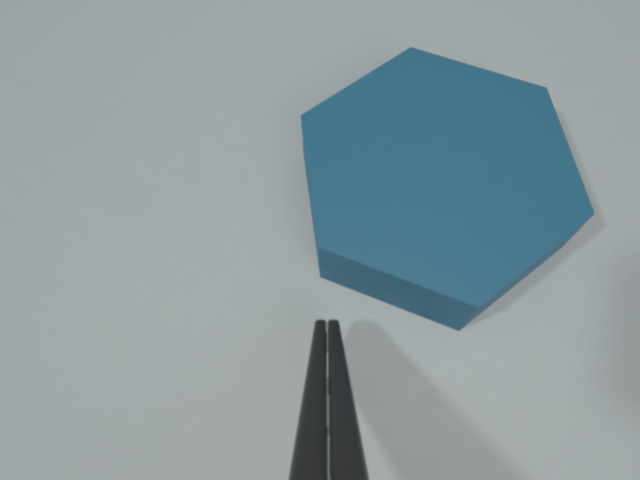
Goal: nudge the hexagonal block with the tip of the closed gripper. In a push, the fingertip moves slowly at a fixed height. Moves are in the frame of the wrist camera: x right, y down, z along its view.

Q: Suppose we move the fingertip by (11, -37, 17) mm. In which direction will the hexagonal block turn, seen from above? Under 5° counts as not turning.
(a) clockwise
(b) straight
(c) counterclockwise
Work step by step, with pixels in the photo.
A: The push goes from (327, 340) to (365, 203).
In the photo, it goes mostly up.
The center of mass is at (433, 182).
The push's line passes left of the center of mass.
Pushing up, left of the center of mass, turns it clockwise.
Answer: a

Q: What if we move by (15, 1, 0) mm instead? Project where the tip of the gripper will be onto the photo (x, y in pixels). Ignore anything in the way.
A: (385, 346)

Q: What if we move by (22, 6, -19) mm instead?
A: (427, 380)
